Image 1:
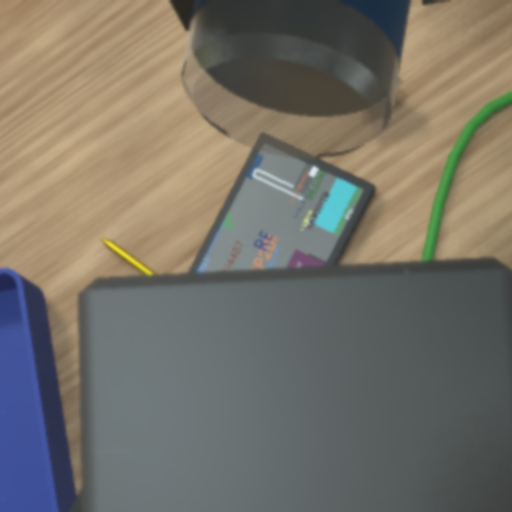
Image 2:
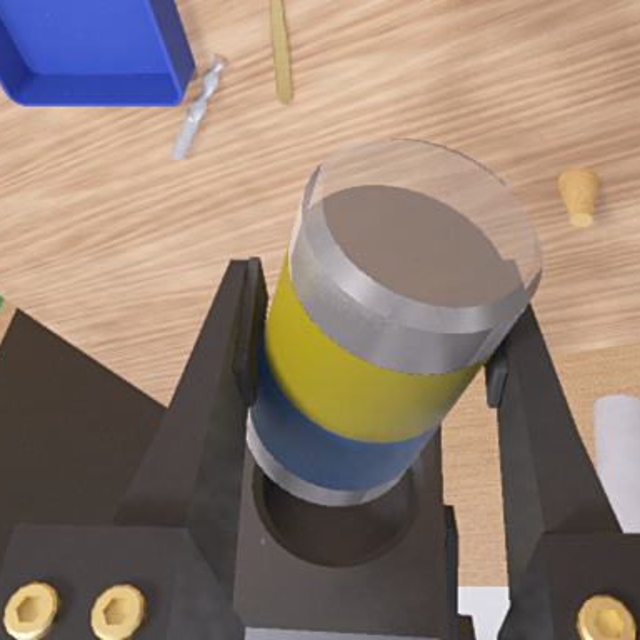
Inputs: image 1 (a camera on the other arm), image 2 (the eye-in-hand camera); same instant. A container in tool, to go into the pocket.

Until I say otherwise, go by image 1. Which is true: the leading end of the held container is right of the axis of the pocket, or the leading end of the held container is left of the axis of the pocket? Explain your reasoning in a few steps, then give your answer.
Leading end at (284, 113), pocket at (307, 330)
Gap along the axis ≈ 31.0 mm
Pushed straight in, it lands at (294, 326)
Its miss has a component of 13.0 px left
Scale that way ≈ 7.13 px/mm
Offset = 13.0 / 7.13 = 1.8 mm
Answer: left
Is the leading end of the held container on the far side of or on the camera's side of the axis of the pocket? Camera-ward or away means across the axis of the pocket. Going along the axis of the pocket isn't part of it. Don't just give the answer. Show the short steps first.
Image 1: leading end at (284, 113), pocket at (307, 330)
Image 2: leading end at (329, 423), pocket at (338, 477)
Let g be the gap along the axis, d the offset away from image 1's camera, and s the offset to the right in image 1
s ≈ -1.8 mm
In image 1 it looks 30.8 mm out along the axis: 0.97 g - 0.23 d = 30.8
In image 2 it looks 9.0 mm out along the axis: 0.37 g + 0.93 d - 0.03 s = 9.0
Solving: g = 31.1 mm, d = -2.8 mm
Answer: camera's side
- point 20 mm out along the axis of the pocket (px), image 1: (300, 195)
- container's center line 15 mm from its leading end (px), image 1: (301, 17)
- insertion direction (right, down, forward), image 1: [0.05, 0.99, -0.10]
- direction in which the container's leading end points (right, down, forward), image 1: [-0.17, 0.98, -0.12]
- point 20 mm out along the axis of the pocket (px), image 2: (339, 435)
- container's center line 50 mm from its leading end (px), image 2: (417, 241)
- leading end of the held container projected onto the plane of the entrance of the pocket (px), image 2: (328, 491)
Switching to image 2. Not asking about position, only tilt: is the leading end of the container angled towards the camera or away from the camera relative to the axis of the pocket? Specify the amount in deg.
towards, 1°
